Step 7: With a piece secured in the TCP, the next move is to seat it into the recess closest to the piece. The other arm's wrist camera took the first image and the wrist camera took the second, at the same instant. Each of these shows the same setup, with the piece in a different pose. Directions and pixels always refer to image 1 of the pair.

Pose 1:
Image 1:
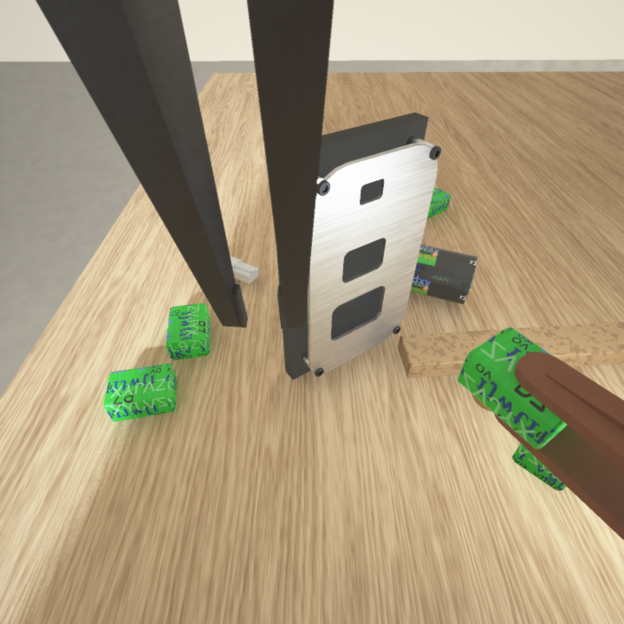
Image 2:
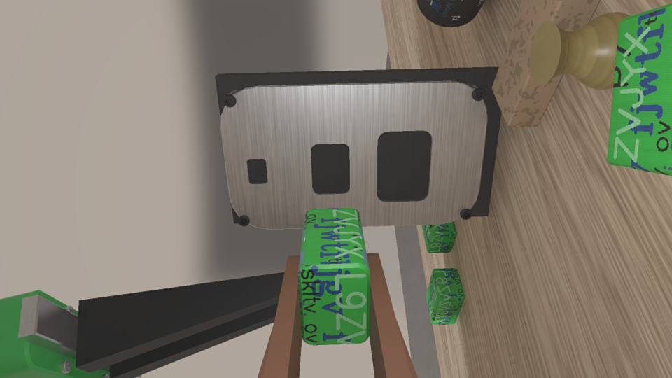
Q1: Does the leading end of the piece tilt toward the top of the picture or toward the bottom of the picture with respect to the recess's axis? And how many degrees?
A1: 0°
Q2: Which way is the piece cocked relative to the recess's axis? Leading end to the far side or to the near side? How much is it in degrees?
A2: 0°
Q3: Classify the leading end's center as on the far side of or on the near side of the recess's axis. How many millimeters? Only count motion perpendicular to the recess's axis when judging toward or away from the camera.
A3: Near side, 0.1 mm
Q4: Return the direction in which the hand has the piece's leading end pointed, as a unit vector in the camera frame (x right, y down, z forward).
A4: [-0.56, -0.57, 0.60]

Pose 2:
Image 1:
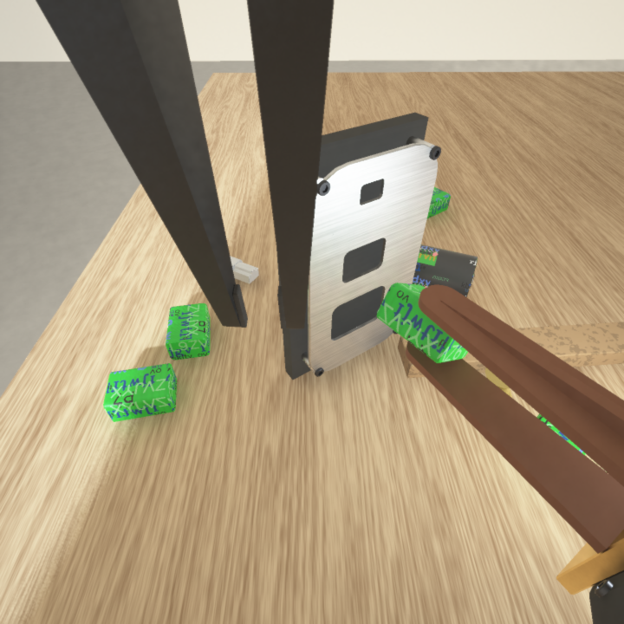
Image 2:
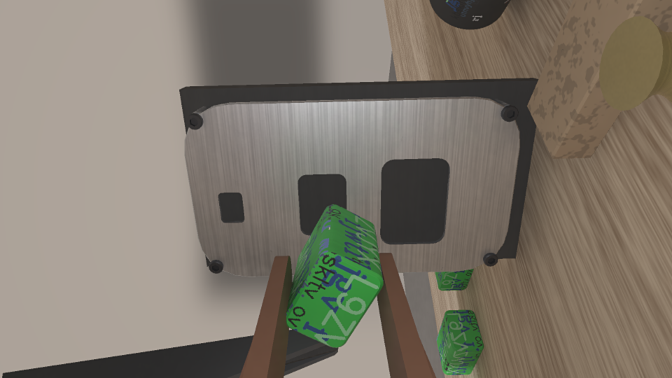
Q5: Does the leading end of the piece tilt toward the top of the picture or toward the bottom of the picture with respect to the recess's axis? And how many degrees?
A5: Down, 4°
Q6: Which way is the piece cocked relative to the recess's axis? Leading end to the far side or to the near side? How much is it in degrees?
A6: 0°
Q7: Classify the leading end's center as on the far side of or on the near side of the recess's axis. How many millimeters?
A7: Far side, 2.0 mm
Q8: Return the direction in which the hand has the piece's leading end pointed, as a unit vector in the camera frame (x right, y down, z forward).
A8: [-0.60, -0.52, 0.60]

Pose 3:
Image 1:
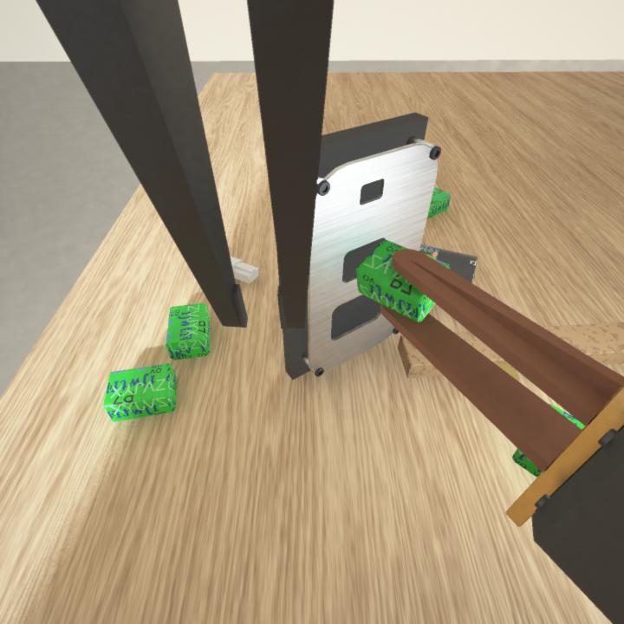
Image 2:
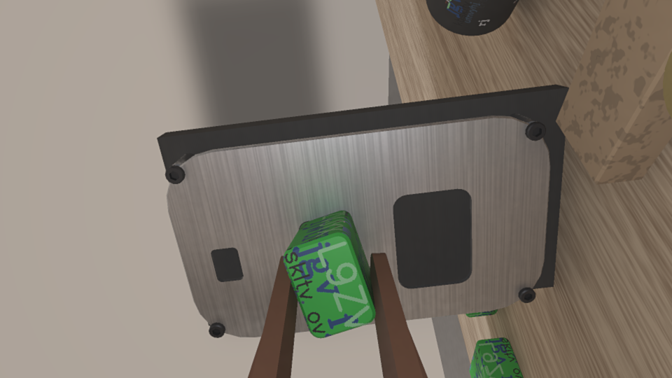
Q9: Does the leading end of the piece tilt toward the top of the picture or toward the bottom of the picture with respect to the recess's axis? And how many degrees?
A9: Down, 12°
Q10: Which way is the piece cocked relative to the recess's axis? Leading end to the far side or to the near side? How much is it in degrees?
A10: Near side, 8°
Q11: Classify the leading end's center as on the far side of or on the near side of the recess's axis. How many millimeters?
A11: Far side, 2.8 mm
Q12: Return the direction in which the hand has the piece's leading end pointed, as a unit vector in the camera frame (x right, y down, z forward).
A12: [-0.74, -0.43, 0.51]

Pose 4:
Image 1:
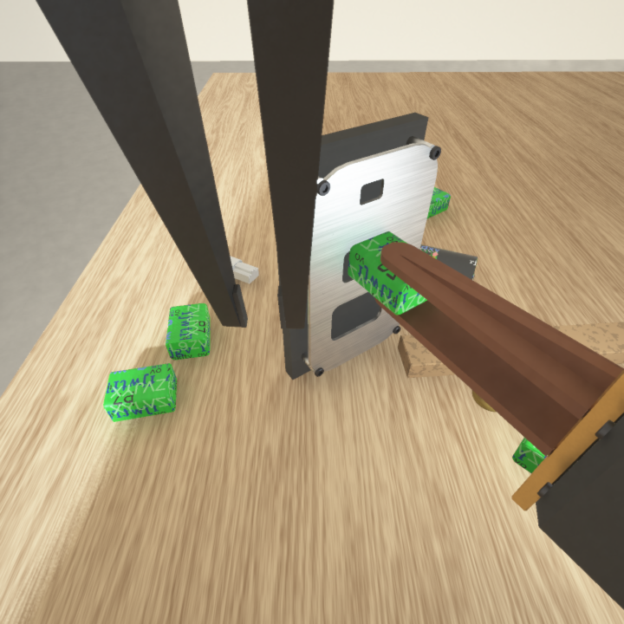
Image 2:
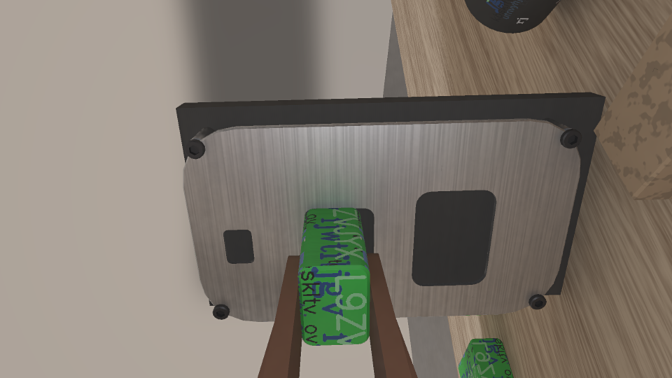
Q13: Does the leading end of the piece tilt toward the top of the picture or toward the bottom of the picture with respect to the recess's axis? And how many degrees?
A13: 0°
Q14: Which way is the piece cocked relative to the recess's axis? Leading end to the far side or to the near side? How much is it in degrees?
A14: 0°
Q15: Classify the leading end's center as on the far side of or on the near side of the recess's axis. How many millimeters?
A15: Near side, 1.9 mm
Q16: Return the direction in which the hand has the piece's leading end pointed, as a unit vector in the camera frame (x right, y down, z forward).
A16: [-0.56, -0.57, 0.60]

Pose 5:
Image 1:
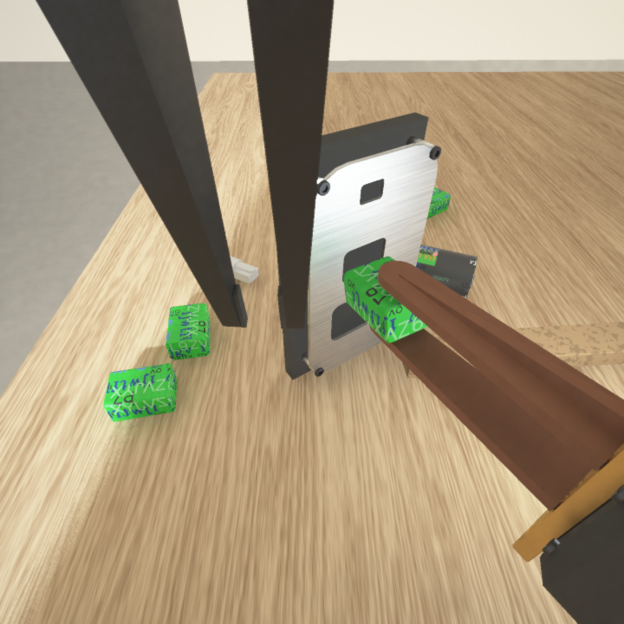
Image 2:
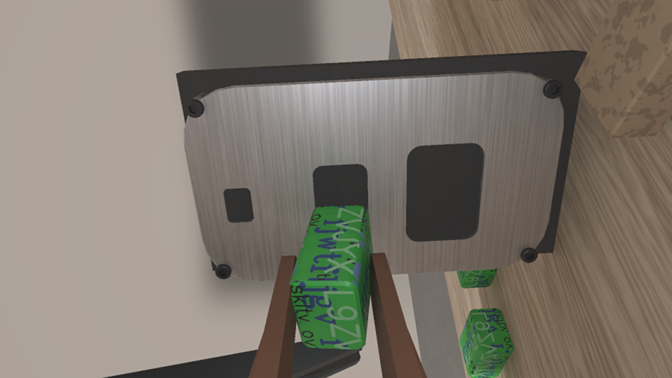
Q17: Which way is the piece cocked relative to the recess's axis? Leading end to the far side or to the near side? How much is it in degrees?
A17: Far side, 14°
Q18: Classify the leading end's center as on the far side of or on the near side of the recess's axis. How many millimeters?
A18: Near side, 4.6 mm
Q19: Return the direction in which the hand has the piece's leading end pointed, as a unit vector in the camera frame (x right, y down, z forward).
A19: [-0.41, -0.49, 0.77]

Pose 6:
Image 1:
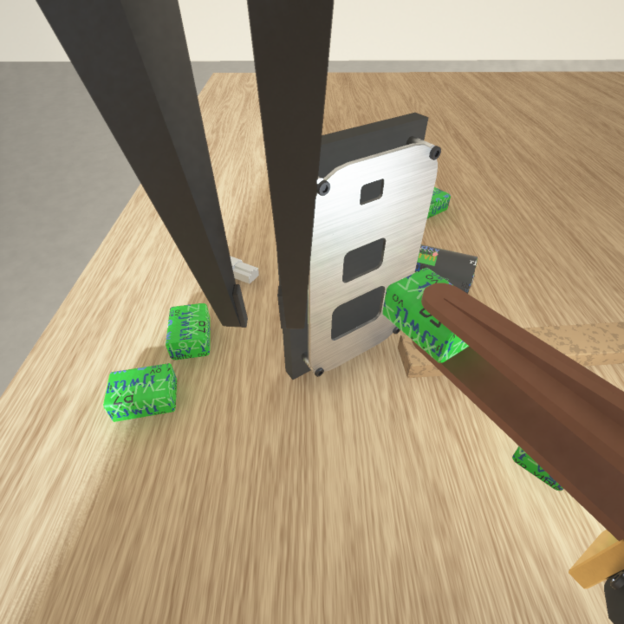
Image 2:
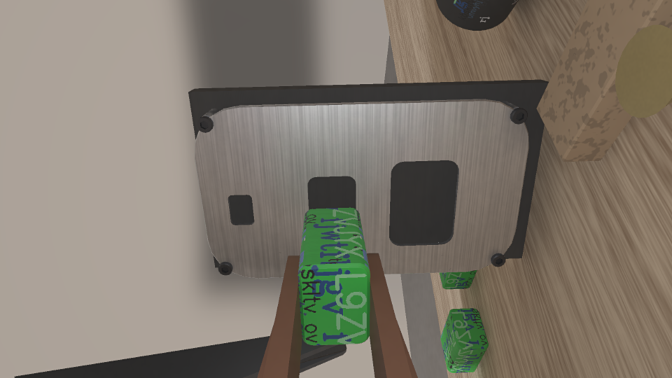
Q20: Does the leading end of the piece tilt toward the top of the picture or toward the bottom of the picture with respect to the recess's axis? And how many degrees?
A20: 0°
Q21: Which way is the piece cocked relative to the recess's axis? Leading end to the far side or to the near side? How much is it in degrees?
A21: 0°
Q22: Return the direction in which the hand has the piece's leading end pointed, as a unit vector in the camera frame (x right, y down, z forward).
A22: [-0.56, -0.57, 0.60]
